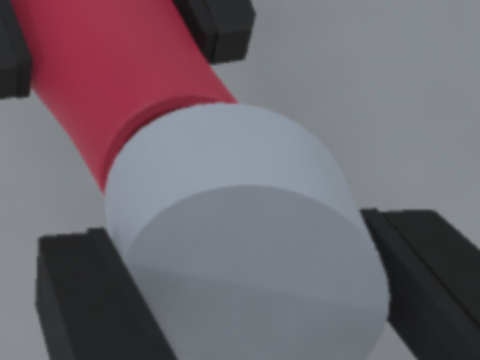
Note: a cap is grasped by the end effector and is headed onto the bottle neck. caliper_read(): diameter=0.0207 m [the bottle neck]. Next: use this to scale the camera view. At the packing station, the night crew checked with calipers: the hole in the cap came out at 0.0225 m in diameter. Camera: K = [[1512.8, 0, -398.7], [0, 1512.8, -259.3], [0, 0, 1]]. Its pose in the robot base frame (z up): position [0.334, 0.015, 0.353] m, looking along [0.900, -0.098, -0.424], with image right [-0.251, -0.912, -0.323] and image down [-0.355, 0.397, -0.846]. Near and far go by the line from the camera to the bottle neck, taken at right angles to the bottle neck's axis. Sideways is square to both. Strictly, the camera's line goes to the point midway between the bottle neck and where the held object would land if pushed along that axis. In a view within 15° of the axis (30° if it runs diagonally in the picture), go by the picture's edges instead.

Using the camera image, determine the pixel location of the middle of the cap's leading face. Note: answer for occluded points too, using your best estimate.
(224, 204)
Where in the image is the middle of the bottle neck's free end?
(180, 164)
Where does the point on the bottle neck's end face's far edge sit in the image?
(217, 217)
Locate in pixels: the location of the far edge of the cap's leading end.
(280, 294)
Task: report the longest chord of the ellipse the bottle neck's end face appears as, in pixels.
160
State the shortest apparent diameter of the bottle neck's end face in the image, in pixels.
128
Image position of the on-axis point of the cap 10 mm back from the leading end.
(239, 255)
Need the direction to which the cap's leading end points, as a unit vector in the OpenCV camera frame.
[0.22, -0.28, 0.93]
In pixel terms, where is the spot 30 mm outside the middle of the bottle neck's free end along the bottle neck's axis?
(291, 327)
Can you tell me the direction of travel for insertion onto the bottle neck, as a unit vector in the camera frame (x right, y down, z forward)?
[-0.04, -0.33, 0.95]
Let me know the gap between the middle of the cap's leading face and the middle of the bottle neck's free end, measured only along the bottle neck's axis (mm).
13.3
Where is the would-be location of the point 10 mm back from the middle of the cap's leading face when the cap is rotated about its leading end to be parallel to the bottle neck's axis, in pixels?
(262, 259)
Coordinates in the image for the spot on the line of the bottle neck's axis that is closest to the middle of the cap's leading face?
(225, 230)
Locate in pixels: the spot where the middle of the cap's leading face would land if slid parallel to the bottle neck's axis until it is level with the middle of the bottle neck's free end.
(179, 139)
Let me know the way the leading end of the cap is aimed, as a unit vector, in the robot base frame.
[0.89, -0.40, -0.23]
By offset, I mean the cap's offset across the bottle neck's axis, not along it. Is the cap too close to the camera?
Yes.
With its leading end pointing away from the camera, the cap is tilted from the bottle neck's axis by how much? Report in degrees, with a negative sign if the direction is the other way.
10.4
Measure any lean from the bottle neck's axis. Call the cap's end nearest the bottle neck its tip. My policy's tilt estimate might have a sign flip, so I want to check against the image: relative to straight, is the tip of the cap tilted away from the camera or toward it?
The tip is tilted away from the camera.
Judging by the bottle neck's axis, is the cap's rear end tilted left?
yes
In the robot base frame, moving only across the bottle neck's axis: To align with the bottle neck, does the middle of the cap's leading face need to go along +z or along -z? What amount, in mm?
3.6 mm -z
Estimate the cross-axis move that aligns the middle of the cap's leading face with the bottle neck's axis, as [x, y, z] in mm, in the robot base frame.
[-0.3, 0.7, -3.6]
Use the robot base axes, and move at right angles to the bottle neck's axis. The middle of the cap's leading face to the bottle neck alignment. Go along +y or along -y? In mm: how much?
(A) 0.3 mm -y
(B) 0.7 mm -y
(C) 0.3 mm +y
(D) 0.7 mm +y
D
